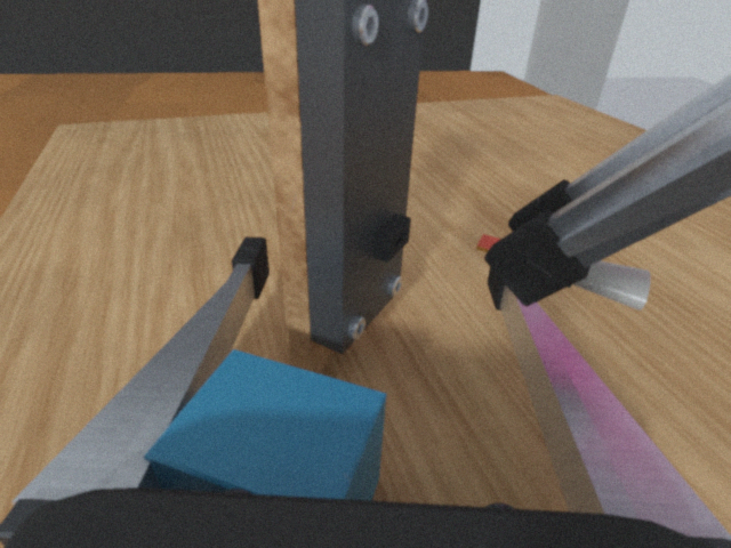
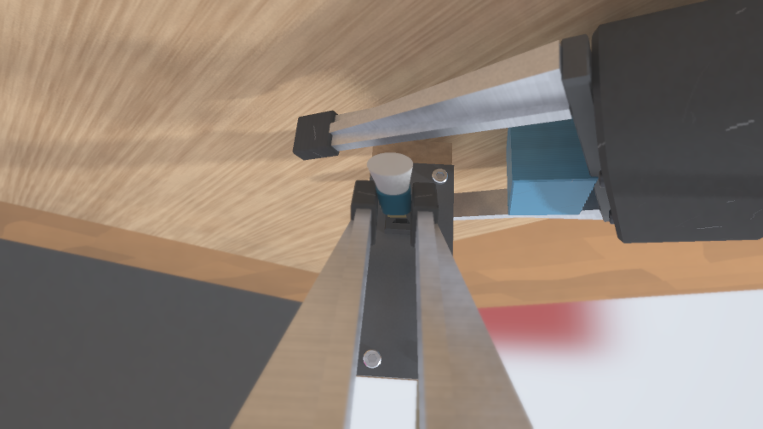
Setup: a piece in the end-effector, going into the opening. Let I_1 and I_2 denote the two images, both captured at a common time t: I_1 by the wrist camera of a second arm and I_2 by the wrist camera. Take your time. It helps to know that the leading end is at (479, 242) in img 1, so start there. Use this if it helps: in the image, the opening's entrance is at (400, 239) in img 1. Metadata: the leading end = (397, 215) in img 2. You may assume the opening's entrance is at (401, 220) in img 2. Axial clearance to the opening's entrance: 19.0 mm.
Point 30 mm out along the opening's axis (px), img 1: (520, 277)
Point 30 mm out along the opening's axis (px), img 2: (404, 188)
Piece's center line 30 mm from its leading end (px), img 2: (391, 172)
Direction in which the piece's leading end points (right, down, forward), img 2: [0.09, 0.38, 0.92]
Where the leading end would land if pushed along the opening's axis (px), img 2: (396, 233)
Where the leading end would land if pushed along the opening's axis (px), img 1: (404, 220)
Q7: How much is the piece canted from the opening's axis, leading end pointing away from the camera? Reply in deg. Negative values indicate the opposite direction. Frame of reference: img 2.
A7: -2.3
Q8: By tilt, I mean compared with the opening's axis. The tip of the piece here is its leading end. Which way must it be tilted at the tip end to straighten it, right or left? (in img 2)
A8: left
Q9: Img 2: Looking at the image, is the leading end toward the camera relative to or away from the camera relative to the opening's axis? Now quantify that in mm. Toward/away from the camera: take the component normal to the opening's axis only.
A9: Toward, 4.7 mm
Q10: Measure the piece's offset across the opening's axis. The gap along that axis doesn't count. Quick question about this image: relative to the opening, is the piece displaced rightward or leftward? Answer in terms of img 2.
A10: It's displaced leftward.
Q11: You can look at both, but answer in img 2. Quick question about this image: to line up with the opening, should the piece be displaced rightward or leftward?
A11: It should be displaced rightward.
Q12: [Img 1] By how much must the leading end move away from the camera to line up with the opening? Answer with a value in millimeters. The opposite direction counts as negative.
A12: 1.0
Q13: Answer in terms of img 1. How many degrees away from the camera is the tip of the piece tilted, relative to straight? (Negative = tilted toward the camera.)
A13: -5.0°
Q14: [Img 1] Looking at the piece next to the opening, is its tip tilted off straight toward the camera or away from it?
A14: Its tip is tilted off toward the camera.
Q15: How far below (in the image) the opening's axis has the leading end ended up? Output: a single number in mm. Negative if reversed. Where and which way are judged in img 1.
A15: -4.9
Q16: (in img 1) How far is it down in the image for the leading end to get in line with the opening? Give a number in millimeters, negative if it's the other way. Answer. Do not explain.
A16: 4.9
